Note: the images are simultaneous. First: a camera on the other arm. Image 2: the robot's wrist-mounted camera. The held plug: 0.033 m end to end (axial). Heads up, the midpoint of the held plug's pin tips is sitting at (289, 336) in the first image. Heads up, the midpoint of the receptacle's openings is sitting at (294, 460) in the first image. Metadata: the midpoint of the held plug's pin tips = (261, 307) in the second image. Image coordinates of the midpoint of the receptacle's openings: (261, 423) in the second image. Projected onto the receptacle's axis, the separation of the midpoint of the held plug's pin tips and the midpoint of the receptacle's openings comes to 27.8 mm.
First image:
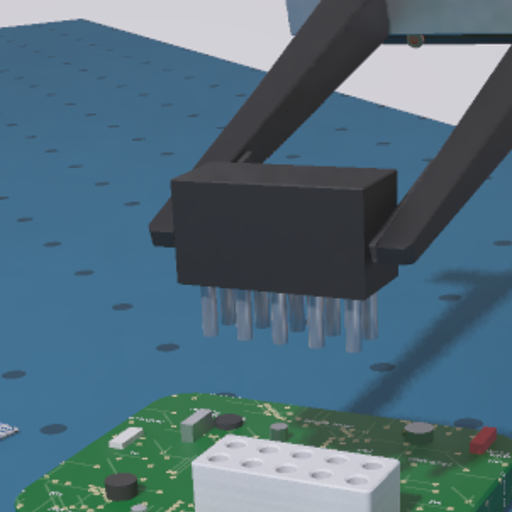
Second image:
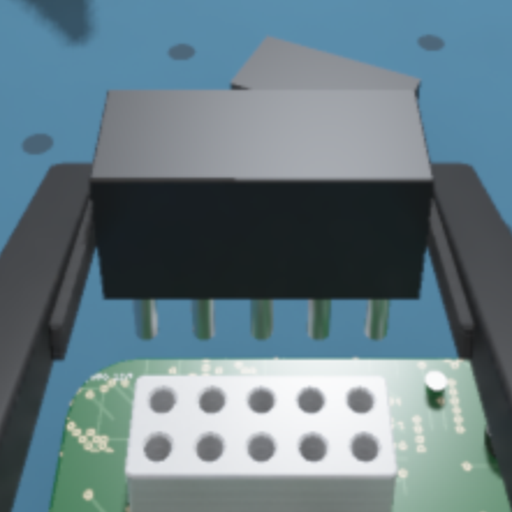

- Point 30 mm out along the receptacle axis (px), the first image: (288, 325)
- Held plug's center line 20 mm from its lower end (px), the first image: (285, 240)
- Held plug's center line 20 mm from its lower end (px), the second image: (261, 207)
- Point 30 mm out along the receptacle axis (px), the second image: (261, 296)
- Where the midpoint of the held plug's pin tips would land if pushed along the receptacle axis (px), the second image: (261, 423)
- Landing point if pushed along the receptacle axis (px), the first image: (294, 460)
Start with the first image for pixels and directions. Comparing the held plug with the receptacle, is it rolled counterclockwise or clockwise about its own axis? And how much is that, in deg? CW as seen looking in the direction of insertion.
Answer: 0°
